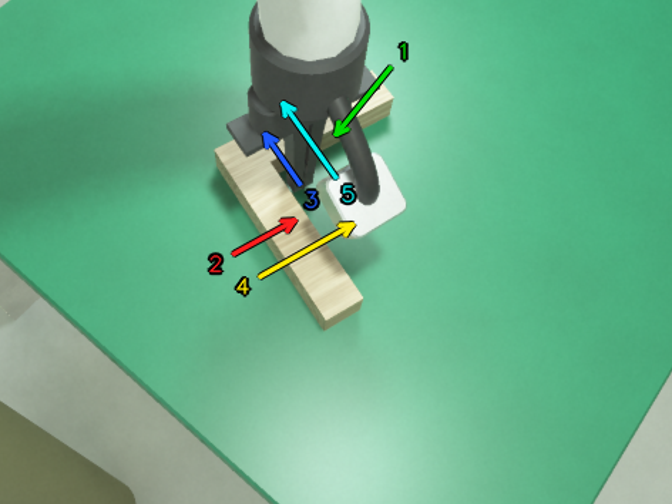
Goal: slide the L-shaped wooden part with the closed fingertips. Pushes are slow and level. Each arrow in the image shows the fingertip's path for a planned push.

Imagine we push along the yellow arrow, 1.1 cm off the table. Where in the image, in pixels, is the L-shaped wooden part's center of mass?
(301, 181)

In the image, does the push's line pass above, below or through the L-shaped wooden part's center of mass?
Below it

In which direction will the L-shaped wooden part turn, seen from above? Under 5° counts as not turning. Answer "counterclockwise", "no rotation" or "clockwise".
counterclockwise
